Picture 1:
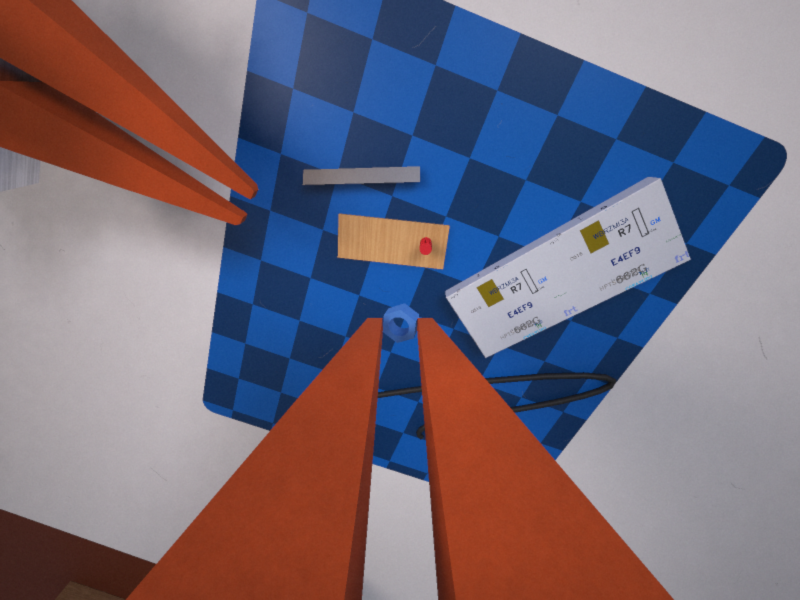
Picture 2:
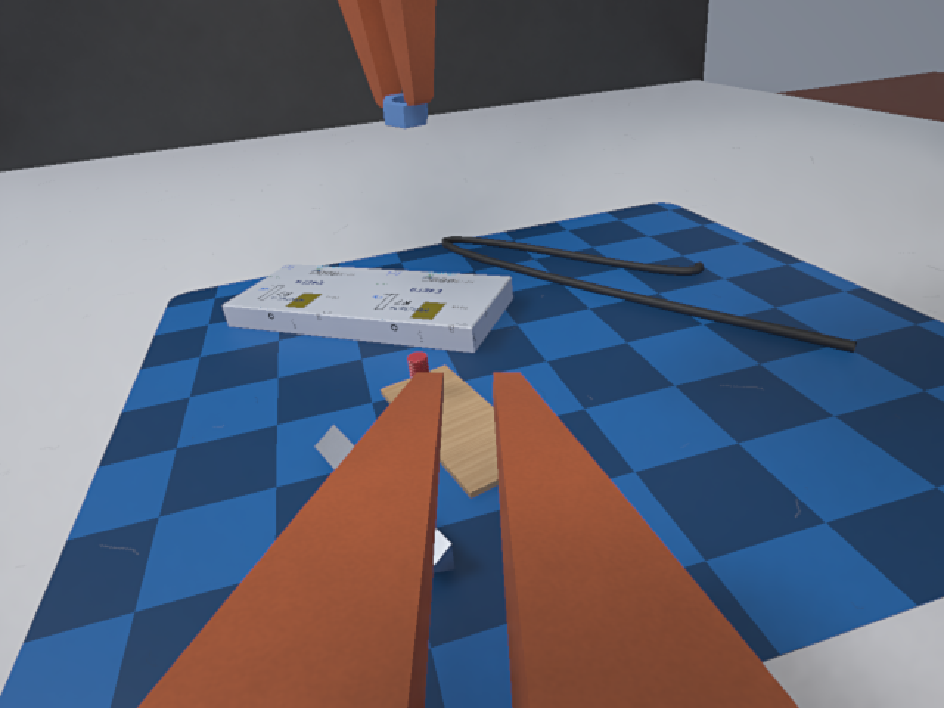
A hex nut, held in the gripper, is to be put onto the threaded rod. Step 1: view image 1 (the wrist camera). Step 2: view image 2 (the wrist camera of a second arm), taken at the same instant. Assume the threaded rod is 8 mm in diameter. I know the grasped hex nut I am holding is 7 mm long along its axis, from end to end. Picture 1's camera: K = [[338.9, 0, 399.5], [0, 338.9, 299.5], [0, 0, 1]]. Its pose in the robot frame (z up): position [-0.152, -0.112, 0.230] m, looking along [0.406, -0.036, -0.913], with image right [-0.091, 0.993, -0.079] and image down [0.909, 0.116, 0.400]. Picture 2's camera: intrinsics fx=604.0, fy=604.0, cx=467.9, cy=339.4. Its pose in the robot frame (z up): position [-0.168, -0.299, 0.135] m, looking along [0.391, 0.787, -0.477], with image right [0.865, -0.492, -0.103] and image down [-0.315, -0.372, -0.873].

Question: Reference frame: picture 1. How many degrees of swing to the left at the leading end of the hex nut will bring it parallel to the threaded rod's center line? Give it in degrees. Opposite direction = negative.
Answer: 10
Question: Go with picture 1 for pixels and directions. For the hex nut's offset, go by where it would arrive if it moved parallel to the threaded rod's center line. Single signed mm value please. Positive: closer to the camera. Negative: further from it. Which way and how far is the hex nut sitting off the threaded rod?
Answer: -6.6
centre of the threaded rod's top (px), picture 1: (425, 249)
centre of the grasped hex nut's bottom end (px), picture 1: (403, 319)
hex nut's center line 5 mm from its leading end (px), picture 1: (399, 324)
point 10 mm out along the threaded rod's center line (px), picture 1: (425, 253)
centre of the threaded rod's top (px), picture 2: (417, 356)
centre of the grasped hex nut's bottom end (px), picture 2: (406, 121)
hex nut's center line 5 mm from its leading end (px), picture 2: (405, 105)
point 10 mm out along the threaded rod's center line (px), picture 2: (413, 333)
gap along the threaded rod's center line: 86.7 mm
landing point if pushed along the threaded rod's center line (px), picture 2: (441, 358)
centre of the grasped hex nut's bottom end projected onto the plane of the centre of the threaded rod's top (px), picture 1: (412, 258)
